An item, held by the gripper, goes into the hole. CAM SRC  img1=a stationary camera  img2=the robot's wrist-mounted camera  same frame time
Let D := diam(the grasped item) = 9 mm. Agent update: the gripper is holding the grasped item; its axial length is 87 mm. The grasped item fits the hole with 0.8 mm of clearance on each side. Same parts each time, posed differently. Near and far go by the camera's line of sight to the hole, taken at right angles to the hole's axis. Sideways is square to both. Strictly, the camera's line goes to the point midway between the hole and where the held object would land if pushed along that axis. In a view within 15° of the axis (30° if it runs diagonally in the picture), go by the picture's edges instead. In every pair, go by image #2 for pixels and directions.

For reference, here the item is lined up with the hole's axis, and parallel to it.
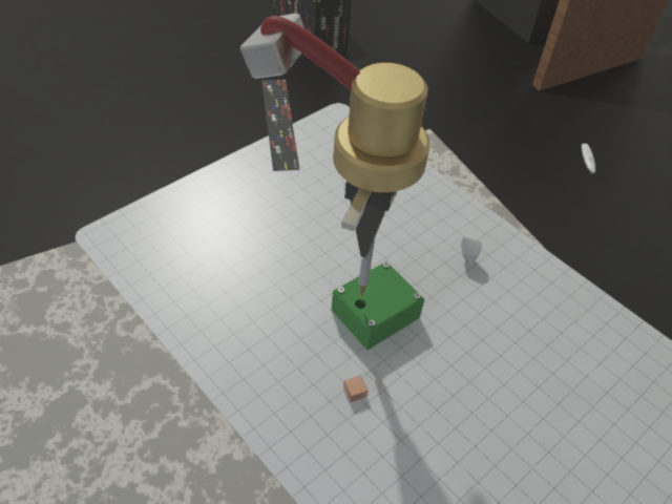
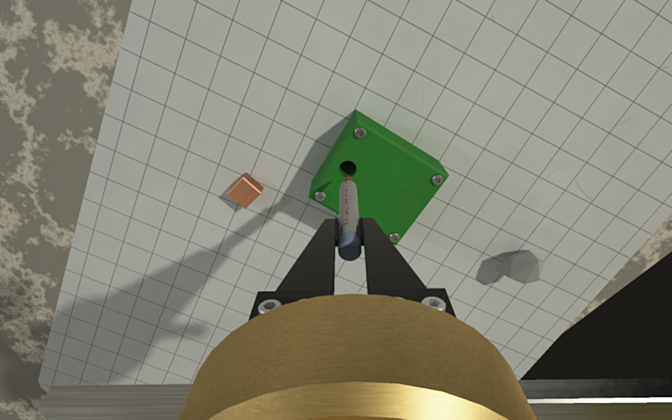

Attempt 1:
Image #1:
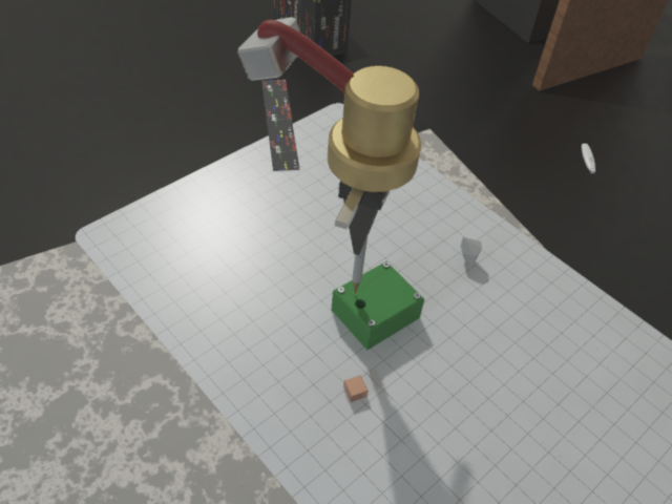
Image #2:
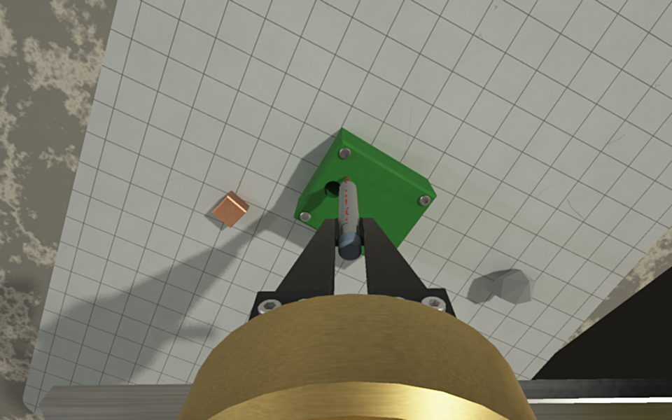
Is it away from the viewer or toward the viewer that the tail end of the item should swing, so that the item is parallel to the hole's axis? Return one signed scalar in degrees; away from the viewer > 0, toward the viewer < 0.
0
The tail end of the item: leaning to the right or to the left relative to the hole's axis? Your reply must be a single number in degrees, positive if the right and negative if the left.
0
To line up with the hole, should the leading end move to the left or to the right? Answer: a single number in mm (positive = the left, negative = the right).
8.0
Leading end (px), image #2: (347, 176)
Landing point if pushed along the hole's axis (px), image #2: (347, 175)
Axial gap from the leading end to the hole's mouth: 1.6 mm

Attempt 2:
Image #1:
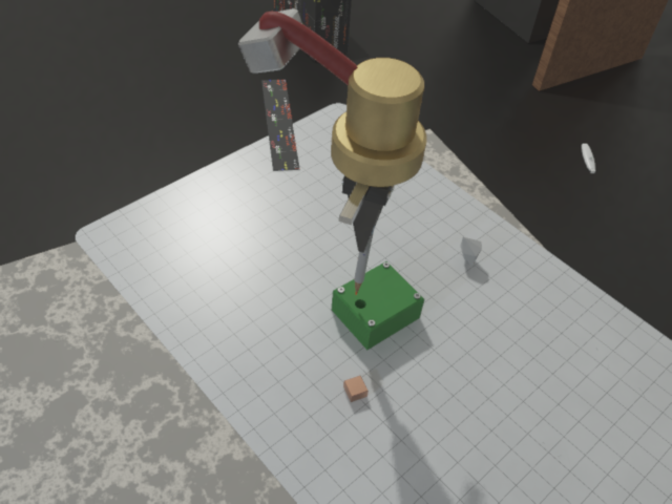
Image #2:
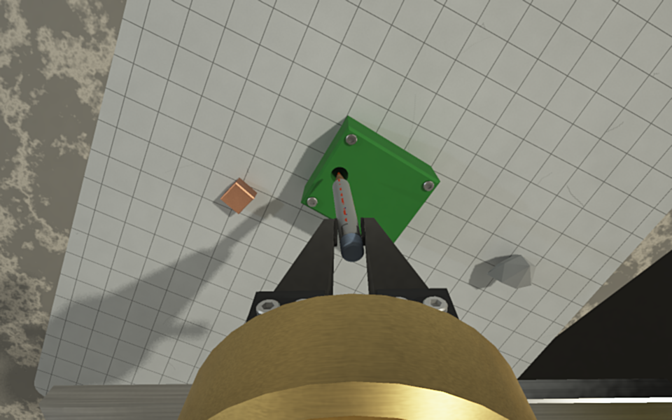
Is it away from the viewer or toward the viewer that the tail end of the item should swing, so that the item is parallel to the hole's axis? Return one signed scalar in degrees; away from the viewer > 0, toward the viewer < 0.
-1
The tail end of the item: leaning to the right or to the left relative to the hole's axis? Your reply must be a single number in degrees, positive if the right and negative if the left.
4
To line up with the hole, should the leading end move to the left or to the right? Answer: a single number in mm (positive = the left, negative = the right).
-0.6
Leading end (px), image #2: (338, 173)
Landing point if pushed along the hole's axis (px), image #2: (338, 167)
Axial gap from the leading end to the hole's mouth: 11.5 mm

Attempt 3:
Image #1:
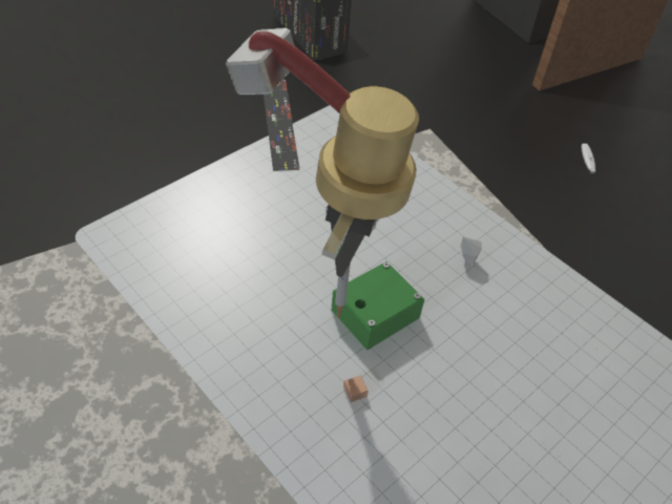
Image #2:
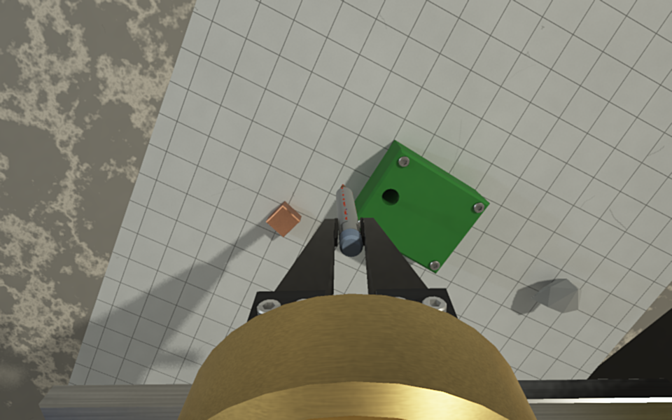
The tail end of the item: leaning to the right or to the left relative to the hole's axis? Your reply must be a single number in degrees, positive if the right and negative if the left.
2
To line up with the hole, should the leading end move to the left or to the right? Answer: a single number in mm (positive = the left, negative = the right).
-26.1
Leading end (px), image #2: (342, 184)
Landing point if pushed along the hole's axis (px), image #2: (342, 180)
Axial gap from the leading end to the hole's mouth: 10.0 mm

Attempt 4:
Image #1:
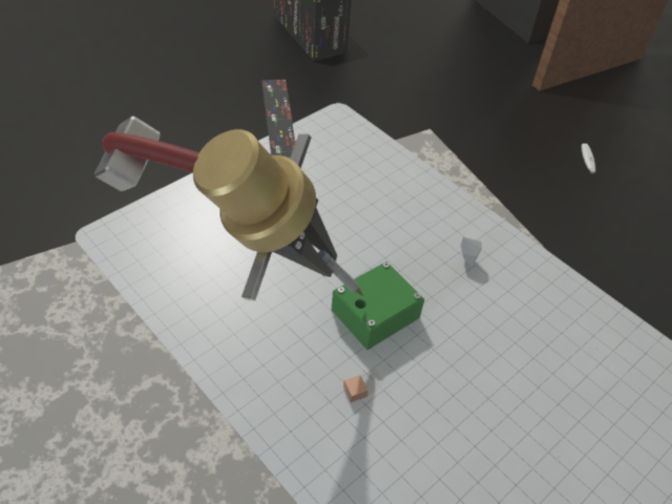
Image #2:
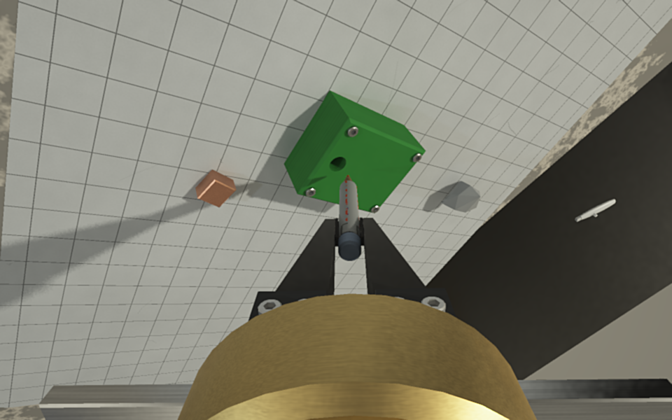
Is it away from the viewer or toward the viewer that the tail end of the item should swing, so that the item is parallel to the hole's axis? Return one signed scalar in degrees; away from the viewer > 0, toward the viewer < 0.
30
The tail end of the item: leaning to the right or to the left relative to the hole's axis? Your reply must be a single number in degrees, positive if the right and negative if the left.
-9
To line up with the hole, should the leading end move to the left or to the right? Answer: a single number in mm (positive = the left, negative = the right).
1.7
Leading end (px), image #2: (347, 175)
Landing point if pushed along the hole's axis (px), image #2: (341, 164)
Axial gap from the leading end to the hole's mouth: 10.5 mm
